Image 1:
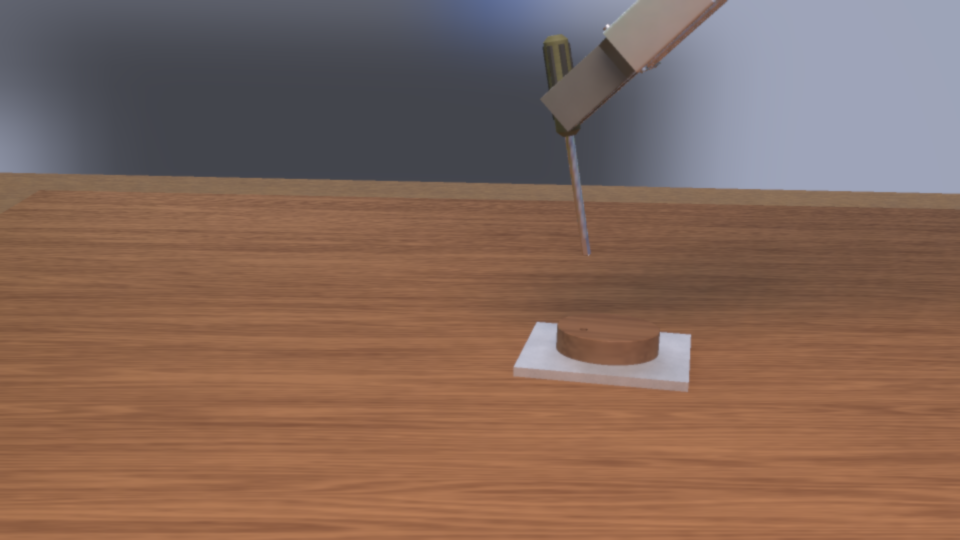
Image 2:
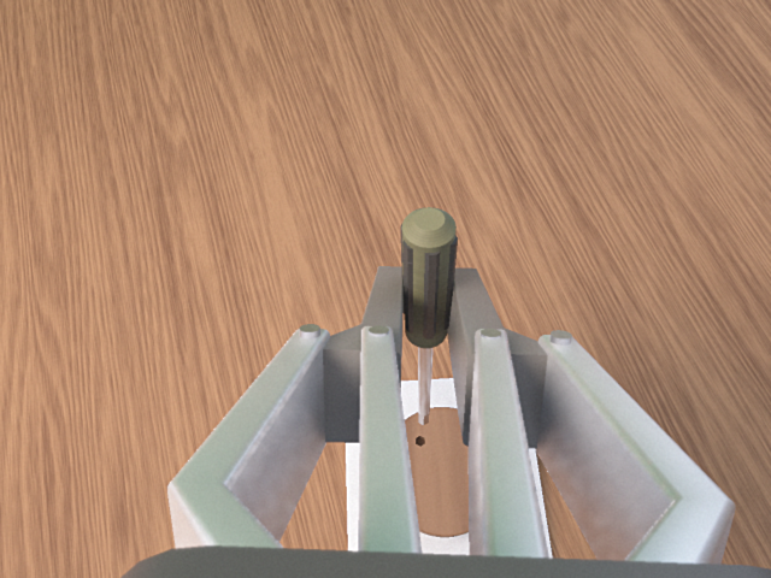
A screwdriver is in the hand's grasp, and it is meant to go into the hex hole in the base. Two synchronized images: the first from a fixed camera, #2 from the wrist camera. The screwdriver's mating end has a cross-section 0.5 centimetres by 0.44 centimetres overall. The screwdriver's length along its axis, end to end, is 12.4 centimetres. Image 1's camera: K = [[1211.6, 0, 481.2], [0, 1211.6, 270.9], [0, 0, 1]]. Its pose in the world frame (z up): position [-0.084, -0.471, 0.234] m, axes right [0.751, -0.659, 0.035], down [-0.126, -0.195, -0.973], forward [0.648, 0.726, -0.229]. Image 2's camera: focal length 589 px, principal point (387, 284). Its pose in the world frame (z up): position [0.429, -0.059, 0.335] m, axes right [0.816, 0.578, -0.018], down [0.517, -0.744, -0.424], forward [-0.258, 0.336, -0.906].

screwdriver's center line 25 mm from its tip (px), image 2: (424, 393)
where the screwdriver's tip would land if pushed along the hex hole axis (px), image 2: (420, 439)
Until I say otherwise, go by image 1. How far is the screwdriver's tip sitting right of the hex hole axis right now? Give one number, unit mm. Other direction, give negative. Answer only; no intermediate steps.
-0.7
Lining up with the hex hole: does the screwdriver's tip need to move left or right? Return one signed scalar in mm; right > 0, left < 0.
0.7
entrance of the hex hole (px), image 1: (583, 329)
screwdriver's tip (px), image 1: (586, 254)
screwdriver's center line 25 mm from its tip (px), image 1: (580, 211)
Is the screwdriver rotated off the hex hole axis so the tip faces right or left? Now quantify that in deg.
11° right
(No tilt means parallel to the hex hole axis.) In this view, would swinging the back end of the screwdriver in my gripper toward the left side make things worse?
Yes
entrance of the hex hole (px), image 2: (420, 441)
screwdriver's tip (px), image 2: (423, 420)
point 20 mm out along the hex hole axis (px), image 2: (421, 432)
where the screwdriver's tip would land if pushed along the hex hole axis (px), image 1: (582, 329)
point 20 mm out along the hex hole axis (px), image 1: (585, 295)
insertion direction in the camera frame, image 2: [0.02, 0.42, 0.91]
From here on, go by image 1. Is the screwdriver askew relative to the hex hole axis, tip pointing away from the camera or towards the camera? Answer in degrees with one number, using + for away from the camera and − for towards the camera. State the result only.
0
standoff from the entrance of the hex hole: 43.9 mm
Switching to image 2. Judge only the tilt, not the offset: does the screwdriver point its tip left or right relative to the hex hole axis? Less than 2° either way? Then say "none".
none
